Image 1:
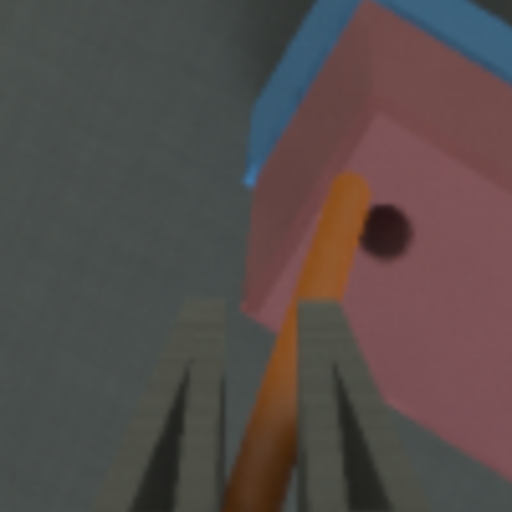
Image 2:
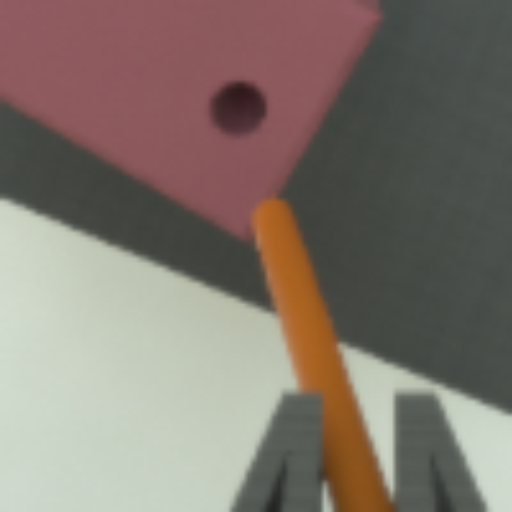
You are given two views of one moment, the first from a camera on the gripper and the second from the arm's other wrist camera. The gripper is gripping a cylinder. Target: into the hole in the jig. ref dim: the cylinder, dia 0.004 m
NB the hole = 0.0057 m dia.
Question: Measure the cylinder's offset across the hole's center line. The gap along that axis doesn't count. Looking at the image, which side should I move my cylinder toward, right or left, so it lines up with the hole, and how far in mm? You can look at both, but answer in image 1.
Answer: Right, 3.1 mm
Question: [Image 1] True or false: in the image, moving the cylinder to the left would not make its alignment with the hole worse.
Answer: False
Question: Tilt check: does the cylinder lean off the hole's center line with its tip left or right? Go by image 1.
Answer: Right
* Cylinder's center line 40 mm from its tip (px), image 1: (271, 443)
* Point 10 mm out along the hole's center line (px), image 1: (388, 284)
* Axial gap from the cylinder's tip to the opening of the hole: 7.6 mm
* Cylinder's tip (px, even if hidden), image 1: (351, 190)
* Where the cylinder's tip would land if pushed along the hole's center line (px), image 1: (349, 156)
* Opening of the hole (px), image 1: (384, 232)
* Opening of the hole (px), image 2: (238, 110)
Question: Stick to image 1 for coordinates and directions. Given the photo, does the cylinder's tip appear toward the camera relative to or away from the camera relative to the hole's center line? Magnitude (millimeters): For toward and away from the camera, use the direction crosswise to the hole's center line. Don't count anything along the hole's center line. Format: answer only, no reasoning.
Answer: Toward, 8.0 mm
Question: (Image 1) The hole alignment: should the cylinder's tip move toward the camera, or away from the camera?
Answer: Away
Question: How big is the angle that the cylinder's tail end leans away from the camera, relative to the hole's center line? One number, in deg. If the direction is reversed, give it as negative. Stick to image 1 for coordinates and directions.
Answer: -1
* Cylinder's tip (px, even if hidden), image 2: (271, 216)
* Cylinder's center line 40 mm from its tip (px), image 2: (349, 462)
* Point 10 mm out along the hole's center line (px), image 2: (233, 146)
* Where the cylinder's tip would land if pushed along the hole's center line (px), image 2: (273, 185)
